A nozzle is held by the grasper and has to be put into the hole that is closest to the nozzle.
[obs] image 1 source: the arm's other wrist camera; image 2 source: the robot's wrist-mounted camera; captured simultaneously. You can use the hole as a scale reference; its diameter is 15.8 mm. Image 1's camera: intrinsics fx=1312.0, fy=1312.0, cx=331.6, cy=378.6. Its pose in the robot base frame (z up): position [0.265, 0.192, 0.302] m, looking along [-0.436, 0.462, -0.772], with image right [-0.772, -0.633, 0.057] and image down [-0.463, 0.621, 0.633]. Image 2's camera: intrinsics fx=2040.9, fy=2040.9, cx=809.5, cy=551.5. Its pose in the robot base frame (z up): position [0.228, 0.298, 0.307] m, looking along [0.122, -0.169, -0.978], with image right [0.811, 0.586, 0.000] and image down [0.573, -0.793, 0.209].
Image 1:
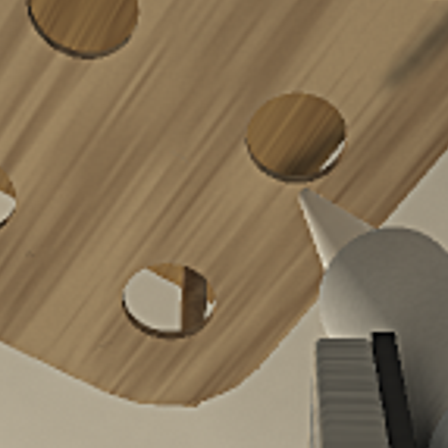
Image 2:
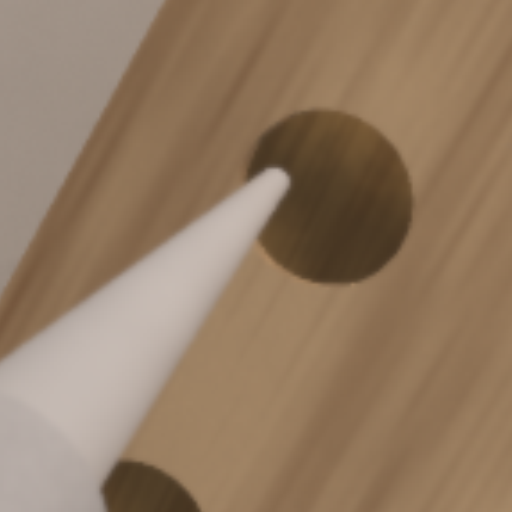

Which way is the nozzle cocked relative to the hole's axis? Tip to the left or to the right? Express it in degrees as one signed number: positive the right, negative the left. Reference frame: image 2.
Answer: 7
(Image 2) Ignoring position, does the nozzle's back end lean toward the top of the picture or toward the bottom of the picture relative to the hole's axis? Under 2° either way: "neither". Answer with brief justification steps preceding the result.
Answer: Tip at [275, 180]
30 mm back along its center line: [131, 334]
If it were straight, that would be at [164, 193]
The difference has a component of 142.8 px toward the bottom of the picture
At about 14.47 px/mm, that's 142.8 / 14.47 = 9.9 mm
Its back end leans asin(9.9 / 30) = 19° that way, so its tip points toward the top of the picture
Final answer: down
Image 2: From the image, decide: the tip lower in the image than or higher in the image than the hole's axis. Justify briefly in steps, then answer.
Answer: Tip at [275, 180], hole at [325, 199]
Gap along the axis ≈ 13.3 mm
Pushed straight in, it lands at [313, 175]
Its miss has a component of 23.3 px toward the top of the picture
Scale that way ≈ 11.34 px/mm
Offset = 23.3 / 11.34 = 2.1 mm
Final answer: higher
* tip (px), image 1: [306, 195]
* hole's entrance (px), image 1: [297, 139]
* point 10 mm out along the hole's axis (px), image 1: [299, 172]
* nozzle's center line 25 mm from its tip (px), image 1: [339, 236]
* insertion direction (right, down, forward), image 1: [-0.06, -0.63, 0.77]
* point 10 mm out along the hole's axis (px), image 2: [297, 203]
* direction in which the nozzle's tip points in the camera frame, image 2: [0.12, -0.52, 0.85]
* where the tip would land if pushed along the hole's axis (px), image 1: [302, 151]
